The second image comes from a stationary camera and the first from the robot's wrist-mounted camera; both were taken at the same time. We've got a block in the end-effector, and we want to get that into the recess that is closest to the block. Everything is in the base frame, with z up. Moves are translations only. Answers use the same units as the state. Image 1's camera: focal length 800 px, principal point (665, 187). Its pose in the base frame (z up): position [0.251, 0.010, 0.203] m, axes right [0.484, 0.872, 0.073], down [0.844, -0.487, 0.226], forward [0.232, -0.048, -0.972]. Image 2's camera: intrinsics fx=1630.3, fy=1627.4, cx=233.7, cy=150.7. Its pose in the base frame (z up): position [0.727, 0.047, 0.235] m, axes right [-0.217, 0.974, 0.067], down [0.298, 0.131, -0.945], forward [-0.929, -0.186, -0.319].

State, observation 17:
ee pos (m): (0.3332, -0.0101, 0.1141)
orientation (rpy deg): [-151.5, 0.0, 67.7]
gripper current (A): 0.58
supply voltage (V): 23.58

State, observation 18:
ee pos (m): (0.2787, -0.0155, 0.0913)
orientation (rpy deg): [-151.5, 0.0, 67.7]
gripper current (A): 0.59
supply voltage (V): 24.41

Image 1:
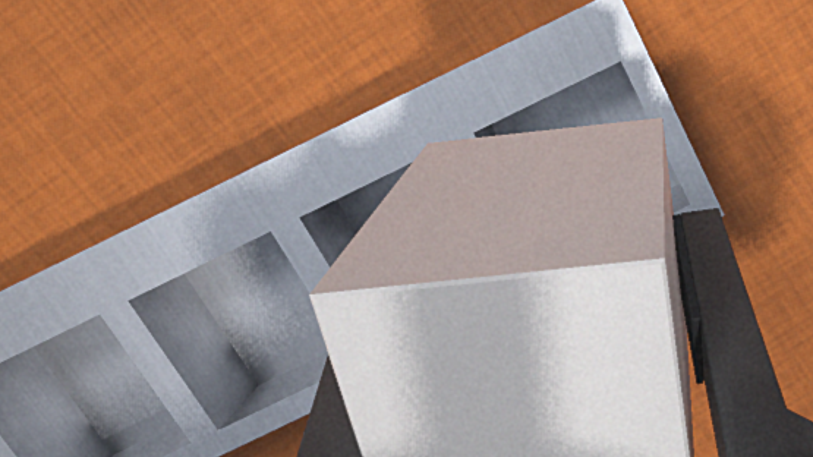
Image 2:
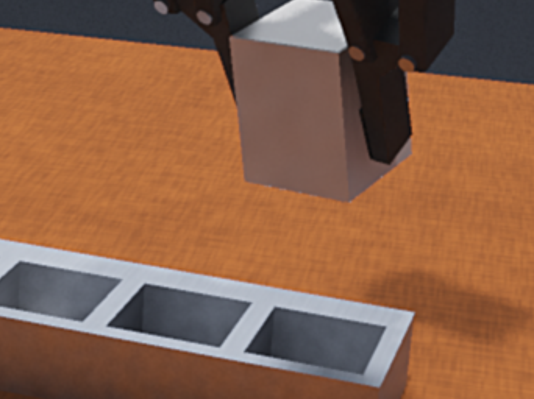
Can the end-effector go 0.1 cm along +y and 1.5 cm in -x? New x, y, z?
(0.2637, -0.0145, 0.0913)
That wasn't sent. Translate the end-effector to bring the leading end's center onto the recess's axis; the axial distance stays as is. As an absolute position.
(0.2801, -0.0142, 0.0913)
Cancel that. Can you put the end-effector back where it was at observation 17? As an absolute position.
(0.3332, -0.0101, 0.1141)
